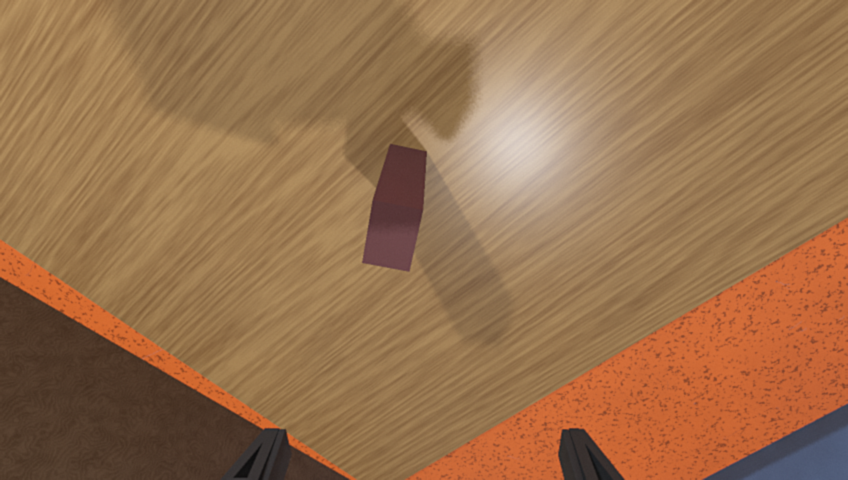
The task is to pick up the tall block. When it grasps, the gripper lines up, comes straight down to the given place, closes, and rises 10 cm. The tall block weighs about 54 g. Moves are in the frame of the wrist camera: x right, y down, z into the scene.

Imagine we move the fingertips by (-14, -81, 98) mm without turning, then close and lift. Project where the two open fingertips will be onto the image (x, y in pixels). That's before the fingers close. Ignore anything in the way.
(317, 201) and (476, 199)

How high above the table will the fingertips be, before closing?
47 mm

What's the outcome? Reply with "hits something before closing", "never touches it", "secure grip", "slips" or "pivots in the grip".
secure grip
